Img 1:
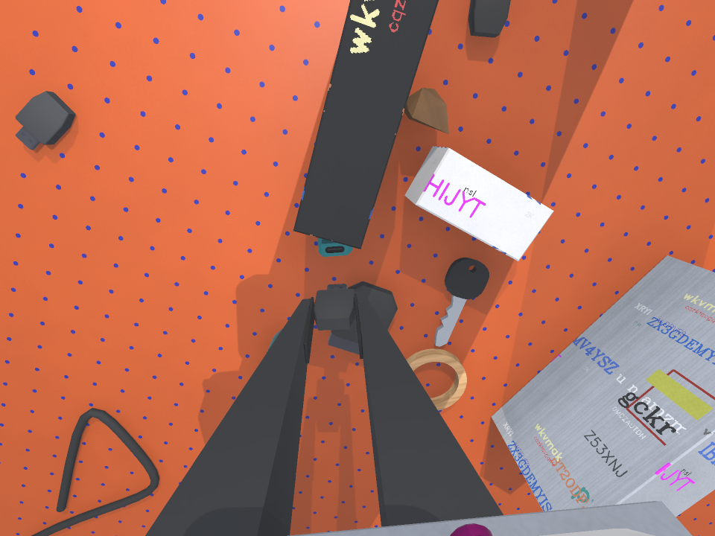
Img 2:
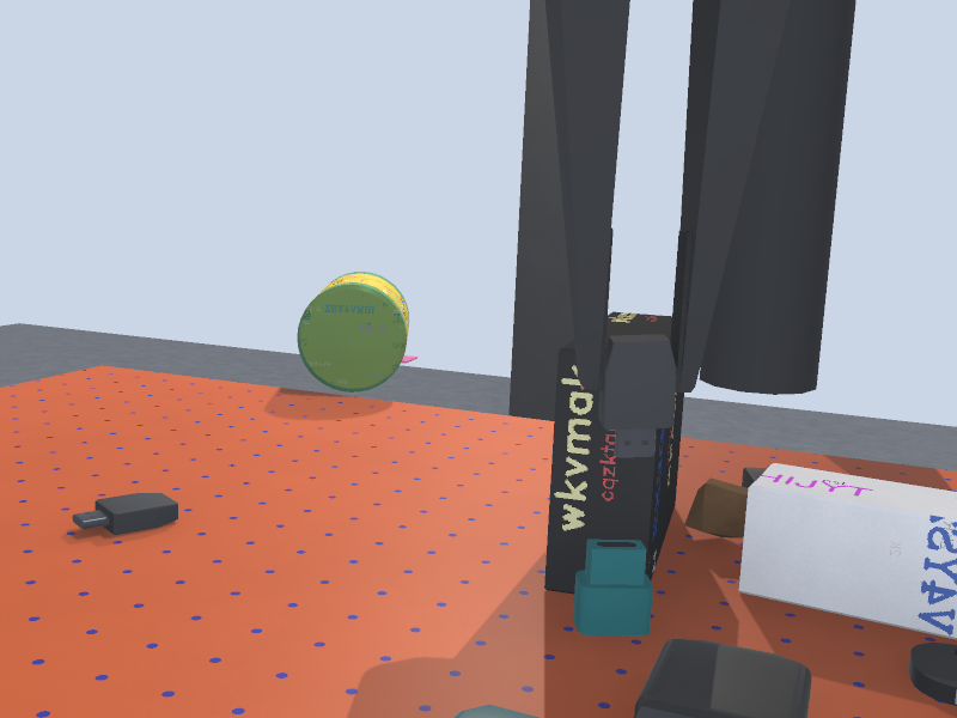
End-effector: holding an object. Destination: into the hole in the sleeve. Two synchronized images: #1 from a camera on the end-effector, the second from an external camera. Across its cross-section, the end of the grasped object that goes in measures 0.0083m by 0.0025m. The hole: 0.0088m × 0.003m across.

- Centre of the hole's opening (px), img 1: (334, 249)
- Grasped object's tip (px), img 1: (337, 286)
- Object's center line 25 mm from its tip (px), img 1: (333, 323)
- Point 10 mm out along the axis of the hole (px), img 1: (334, 256)
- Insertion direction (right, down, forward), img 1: [-0.05, -0.34, 0.94]
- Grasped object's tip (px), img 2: (634, 455)
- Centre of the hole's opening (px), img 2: (616, 544)
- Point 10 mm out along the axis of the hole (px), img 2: (619, 500)
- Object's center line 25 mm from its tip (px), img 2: (639, 339)
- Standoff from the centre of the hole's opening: 22 mm
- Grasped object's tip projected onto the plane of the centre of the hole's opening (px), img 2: (626, 559)
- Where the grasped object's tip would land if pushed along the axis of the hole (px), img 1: (337, 267)
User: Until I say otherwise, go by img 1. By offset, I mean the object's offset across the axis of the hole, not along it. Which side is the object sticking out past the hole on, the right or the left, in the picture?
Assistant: right
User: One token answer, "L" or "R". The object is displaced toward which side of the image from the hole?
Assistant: R
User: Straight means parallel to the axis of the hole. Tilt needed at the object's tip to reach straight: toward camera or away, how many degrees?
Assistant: Away, 9°
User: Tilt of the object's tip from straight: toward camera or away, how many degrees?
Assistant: Toward, 9°
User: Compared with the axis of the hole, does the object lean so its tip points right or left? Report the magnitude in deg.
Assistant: Right, 3 deg
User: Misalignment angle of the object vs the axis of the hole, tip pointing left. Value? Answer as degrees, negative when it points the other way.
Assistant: -3
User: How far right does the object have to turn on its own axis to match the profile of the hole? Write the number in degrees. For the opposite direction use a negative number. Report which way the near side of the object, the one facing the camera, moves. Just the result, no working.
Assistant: 0
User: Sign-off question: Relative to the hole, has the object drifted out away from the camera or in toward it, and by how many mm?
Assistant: Out away from the camera, 9 mm
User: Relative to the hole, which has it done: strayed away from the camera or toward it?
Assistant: away
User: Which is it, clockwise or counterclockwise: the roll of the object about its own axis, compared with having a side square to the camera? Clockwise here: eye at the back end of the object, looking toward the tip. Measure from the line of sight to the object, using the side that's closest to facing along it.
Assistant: Counterclockwise
